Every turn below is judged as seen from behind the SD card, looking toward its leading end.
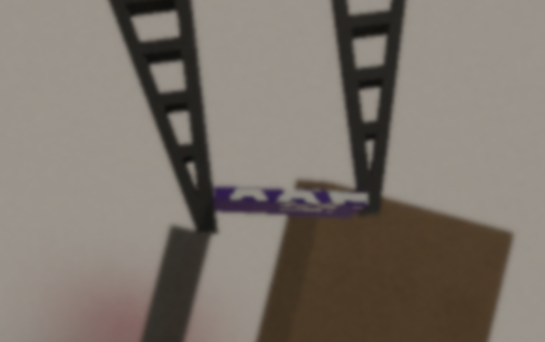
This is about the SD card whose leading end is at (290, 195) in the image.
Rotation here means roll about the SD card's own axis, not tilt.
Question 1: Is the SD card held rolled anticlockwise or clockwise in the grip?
Anticlockwise
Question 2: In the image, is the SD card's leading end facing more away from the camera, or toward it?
Toward
